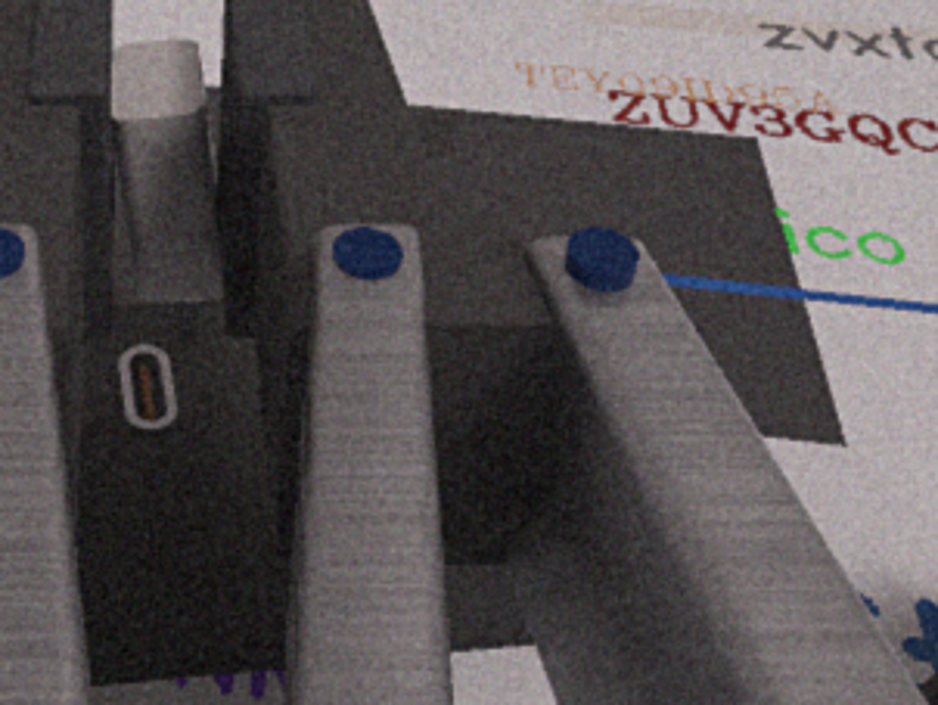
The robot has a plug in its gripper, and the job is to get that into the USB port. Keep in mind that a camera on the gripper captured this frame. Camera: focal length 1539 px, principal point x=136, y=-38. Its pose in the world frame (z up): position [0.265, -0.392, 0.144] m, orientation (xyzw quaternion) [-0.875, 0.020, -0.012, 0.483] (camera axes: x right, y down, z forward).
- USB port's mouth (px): x=147, y=386
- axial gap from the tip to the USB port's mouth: 1.0 cm
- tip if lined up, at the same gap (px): x=148, y=315
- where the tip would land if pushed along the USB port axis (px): x=186, y=385
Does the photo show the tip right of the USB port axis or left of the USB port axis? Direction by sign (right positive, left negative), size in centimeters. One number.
+0.4
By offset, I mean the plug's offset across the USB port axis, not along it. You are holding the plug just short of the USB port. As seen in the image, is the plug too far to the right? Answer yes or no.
Yes
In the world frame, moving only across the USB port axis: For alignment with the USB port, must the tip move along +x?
no
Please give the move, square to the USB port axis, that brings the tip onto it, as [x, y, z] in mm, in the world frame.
[-3.8, 0.0, 0.0]
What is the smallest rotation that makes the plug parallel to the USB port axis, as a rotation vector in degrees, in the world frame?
[0, 7, 0]
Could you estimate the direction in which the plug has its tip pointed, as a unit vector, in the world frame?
[0.12, 0.00, -0.99]
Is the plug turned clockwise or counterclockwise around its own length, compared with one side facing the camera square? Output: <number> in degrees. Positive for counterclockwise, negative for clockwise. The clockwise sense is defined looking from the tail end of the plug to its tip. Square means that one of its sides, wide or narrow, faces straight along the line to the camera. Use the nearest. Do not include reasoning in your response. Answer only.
-4
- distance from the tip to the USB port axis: 0.4 cm
